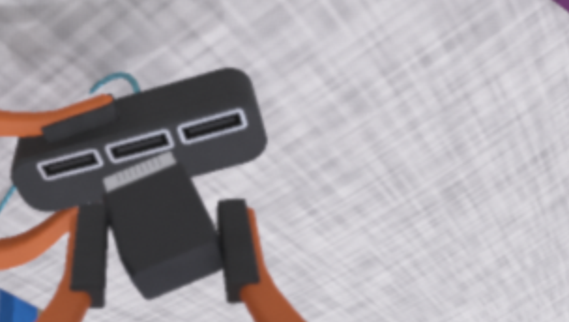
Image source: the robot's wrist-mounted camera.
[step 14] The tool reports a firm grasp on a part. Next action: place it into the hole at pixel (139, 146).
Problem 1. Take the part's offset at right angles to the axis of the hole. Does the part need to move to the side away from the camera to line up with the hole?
Yes
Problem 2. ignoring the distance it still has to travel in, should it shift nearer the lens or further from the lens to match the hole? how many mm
further from the lens, 17.7 mm
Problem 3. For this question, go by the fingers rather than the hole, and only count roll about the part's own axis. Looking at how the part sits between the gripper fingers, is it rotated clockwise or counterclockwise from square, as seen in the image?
Counterclockwise
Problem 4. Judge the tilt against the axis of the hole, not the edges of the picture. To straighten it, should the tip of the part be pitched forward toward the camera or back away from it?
The tip should be pitched forward toward the camera.
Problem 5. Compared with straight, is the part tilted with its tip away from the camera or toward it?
It's tilted with its tip away from the camera.
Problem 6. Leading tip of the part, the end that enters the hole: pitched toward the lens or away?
Away
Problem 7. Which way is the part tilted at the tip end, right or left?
Left
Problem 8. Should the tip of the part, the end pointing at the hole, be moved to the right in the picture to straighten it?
Yes
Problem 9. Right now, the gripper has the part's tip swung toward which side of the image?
Left
